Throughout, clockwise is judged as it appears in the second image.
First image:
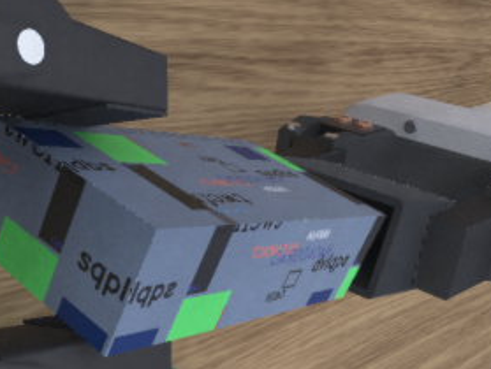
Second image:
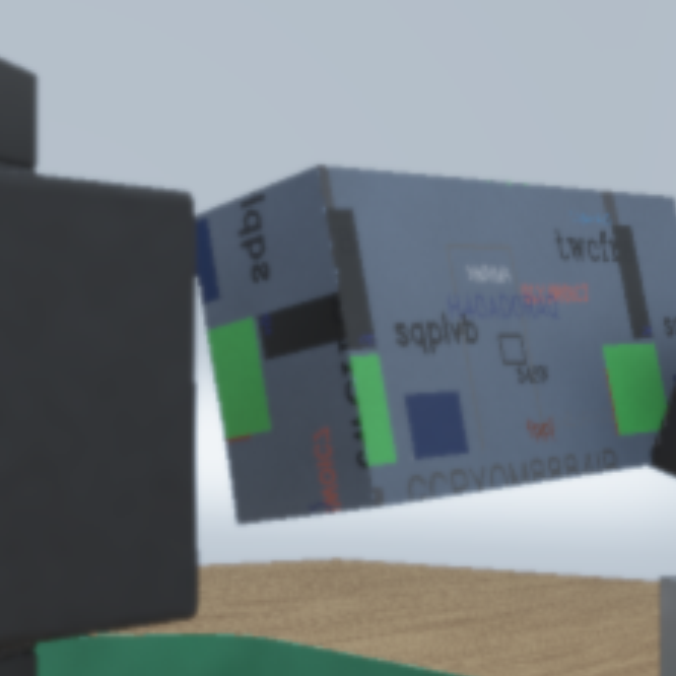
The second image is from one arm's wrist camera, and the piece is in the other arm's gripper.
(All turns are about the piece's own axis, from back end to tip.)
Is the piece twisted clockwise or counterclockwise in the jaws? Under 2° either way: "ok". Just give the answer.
counterclockwise
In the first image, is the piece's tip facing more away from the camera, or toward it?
away
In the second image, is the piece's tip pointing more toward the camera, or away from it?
toward
